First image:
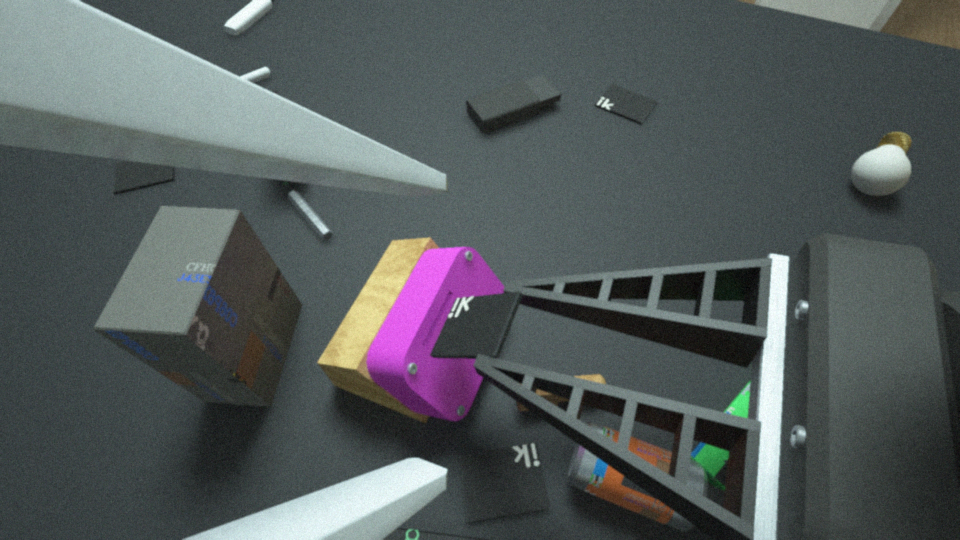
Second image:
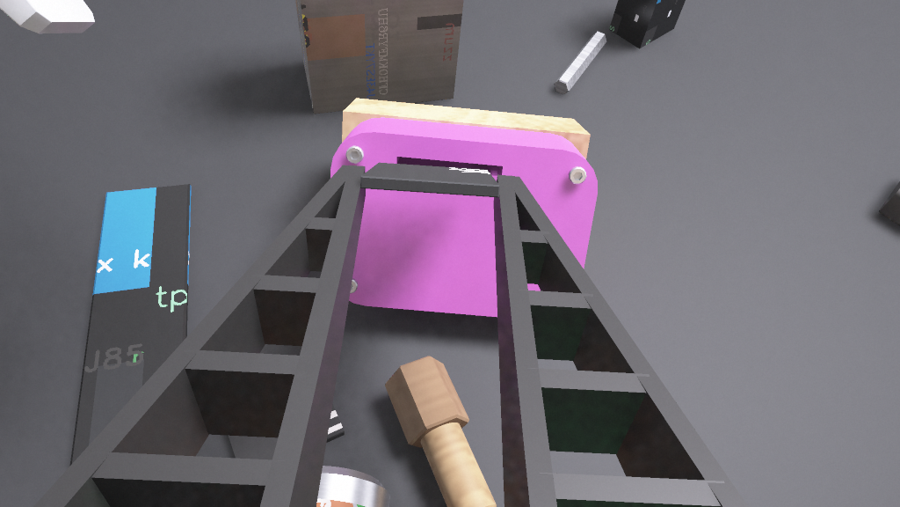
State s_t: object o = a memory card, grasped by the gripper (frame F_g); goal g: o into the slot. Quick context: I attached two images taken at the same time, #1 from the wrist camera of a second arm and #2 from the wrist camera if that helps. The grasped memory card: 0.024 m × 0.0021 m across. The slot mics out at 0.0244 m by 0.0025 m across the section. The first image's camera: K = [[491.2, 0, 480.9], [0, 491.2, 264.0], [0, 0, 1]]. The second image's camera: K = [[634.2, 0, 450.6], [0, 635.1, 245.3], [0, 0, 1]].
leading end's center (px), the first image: (444, 327)
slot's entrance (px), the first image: (438, 318)
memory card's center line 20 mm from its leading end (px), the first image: (483, 325)
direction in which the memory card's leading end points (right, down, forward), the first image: [-0.70, 0.12, 0.71]
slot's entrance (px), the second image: (449, 166)
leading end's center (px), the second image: (432, 170)
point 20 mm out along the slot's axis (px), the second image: (449, 190)
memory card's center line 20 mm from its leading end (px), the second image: (431, 180)
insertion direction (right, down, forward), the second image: [0.00, -0.36, 0.93]
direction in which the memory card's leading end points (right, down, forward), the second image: [-0.01, -0.20, 0.98]
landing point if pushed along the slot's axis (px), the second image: (433, 165)
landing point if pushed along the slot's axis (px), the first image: (434, 326)
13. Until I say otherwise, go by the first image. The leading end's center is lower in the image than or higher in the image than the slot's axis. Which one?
lower
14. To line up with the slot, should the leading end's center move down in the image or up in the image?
up
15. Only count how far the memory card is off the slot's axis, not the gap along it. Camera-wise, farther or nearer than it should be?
Nearer
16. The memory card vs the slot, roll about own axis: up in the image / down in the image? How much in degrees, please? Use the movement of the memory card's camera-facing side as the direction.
1.4 degrees down
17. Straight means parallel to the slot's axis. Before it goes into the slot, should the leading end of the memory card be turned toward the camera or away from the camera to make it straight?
toward
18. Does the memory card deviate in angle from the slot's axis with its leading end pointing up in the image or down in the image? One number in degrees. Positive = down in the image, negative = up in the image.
4.7
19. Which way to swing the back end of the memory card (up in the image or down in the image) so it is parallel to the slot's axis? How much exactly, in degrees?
4.7 degrees down
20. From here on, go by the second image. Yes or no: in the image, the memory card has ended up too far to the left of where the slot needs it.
Yes
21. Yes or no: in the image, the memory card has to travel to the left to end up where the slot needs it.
No
